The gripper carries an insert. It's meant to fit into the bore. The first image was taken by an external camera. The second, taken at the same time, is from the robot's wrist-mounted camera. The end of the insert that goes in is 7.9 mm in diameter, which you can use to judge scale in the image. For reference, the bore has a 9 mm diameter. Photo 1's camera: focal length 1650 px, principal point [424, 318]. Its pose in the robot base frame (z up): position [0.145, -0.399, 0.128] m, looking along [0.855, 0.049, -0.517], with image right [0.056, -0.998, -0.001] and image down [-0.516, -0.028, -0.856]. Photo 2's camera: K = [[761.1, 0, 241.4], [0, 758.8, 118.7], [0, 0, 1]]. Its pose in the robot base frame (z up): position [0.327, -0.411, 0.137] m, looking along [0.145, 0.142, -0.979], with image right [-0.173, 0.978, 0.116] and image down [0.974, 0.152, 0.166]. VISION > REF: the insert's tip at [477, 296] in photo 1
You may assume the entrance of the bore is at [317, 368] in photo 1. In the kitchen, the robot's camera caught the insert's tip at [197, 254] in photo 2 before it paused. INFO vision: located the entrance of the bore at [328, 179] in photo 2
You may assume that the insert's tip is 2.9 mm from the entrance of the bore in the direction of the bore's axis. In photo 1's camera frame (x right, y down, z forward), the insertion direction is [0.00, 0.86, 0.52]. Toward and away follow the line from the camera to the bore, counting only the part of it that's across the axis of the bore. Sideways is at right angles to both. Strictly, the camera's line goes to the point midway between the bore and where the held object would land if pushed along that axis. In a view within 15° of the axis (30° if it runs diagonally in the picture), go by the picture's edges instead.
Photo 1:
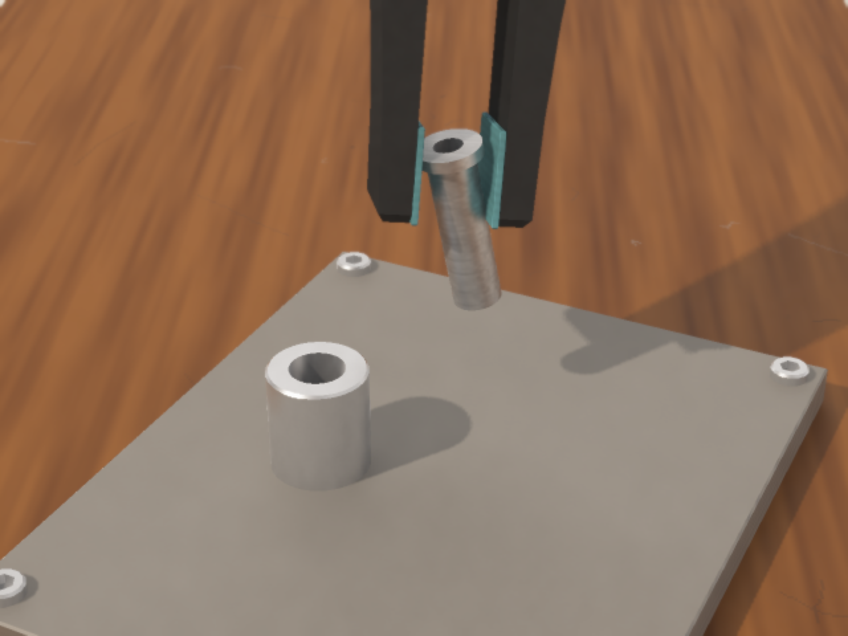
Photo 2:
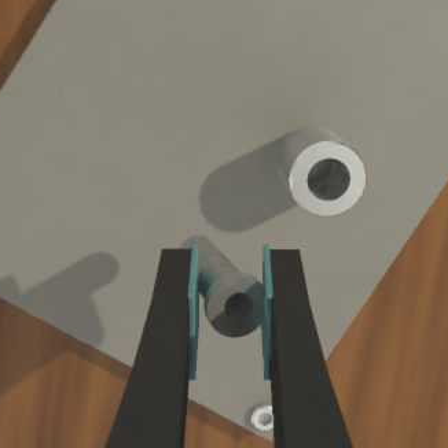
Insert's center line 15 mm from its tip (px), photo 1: [462, 218]
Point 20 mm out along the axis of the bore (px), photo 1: [312, 255]
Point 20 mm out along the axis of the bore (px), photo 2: [354, 206]
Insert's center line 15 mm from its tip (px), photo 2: [217, 279]
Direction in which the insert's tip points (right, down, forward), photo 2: [-0.29, -0.14, 0.95]
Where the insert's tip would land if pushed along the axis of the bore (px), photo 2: [196, 249]
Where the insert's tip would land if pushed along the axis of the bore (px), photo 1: [477, 312]
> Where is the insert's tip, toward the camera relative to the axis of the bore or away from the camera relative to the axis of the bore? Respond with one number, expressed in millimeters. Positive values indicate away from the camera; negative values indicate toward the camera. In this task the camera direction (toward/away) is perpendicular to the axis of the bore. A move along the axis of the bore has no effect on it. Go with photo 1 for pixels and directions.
16.4
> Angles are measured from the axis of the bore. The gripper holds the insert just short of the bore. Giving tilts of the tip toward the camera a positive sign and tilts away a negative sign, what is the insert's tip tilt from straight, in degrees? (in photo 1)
-2°
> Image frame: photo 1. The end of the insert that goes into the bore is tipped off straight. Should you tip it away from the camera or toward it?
toward
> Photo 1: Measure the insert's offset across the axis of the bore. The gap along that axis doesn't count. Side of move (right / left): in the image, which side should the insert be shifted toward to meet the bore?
Left
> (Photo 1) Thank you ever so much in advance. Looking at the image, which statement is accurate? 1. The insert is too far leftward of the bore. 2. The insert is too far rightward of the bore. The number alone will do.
2
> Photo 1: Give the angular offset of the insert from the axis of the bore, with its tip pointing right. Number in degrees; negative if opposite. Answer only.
10
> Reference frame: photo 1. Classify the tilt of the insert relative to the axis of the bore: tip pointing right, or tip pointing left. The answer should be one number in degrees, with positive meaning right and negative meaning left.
10
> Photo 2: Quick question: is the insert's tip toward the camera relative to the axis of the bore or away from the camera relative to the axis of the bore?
Away
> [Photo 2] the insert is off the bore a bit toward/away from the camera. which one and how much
away, 0.7 mm
